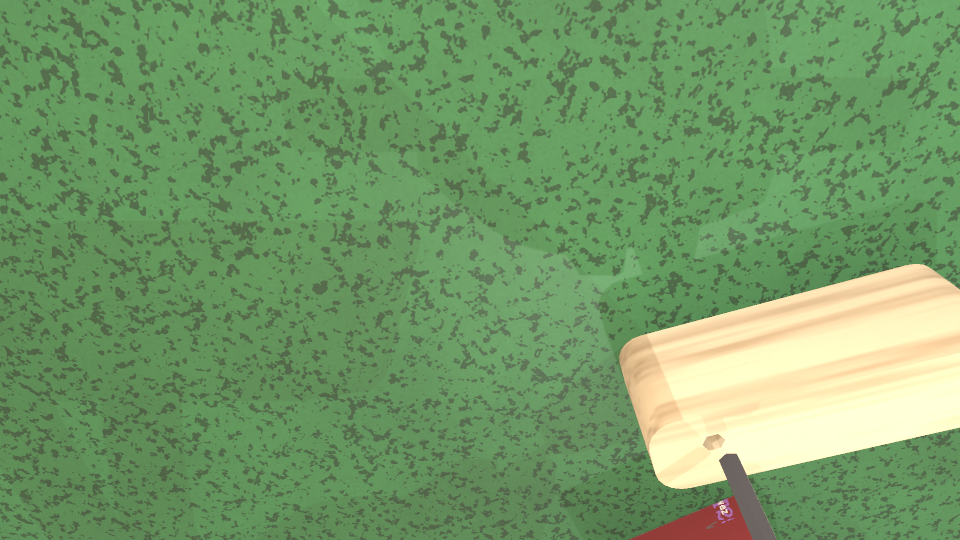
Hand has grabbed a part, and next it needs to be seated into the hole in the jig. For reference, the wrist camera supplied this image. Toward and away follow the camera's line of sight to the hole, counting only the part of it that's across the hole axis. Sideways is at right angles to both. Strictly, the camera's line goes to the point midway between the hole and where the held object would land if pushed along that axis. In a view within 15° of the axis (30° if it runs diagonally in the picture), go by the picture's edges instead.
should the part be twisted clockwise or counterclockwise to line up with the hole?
counterclockwise
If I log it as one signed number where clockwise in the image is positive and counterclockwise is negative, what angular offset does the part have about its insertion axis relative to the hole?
18°
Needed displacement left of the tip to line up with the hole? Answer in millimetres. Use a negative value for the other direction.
1.2
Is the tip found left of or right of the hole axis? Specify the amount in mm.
1.2 mm right
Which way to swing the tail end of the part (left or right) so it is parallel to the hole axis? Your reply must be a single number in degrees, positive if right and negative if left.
1
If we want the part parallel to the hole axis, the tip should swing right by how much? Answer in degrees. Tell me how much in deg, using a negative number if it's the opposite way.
-1
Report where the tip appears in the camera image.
(728, 459)
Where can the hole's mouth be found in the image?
(713, 442)
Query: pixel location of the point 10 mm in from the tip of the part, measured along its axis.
(749, 505)
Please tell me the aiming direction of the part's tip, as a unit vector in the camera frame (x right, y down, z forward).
[0.01, -0.50, 0.87]
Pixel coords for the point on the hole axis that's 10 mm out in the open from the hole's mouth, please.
(733, 484)
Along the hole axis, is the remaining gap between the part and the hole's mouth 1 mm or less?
no
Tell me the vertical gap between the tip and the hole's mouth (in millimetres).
4.5
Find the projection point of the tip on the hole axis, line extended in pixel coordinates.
(722, 460)
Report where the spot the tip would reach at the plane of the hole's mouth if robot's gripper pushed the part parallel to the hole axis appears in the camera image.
(720, 441)
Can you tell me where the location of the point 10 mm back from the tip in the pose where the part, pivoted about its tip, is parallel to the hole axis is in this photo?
(750, 504)
